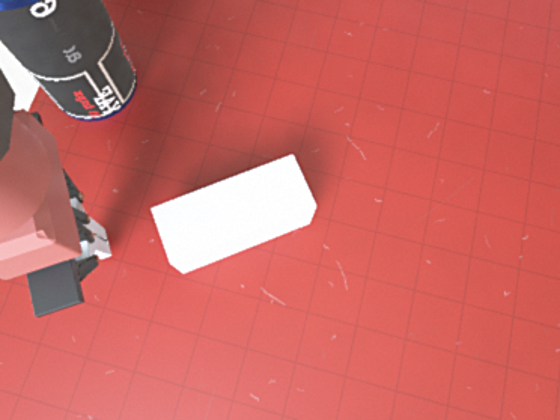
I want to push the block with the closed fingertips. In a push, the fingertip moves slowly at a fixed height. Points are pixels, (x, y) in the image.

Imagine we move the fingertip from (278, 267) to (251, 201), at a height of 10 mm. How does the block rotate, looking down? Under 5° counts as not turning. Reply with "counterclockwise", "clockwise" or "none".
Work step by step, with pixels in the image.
In the image, it goes mostly up.
The center of mass is at (235, 216). Projected to the push's height, it's at (236, 220).
The push's line passes right of the center of mass.
Pushing up, right of the center of mass, turns it counterclockwise.
Answer: counterclockwise
